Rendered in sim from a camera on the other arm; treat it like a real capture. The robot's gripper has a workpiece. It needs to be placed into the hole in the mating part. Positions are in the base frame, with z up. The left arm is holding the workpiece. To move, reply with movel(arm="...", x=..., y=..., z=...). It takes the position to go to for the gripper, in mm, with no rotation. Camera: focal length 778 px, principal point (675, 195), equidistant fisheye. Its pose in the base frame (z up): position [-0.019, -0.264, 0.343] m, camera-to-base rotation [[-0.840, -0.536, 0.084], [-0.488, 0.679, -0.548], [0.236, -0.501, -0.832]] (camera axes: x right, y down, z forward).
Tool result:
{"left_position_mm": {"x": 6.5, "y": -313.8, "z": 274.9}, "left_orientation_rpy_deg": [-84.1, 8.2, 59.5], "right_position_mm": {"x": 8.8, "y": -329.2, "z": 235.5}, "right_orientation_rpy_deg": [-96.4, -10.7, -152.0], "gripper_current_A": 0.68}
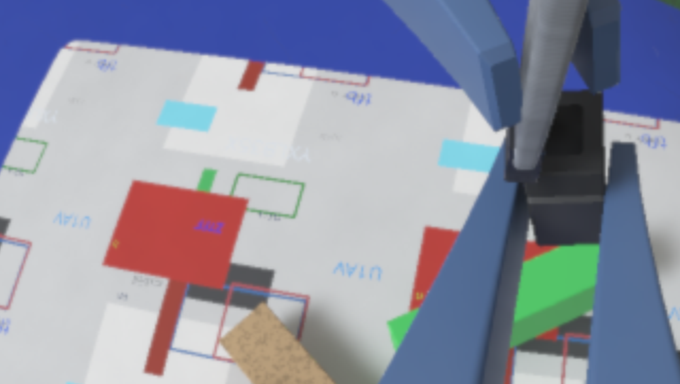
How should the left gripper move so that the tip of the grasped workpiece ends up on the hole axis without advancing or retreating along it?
movel(arm="left", x=5.1, y=-321.9, z=275.9)

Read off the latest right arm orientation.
[-96.4, -10.7, -152.0]
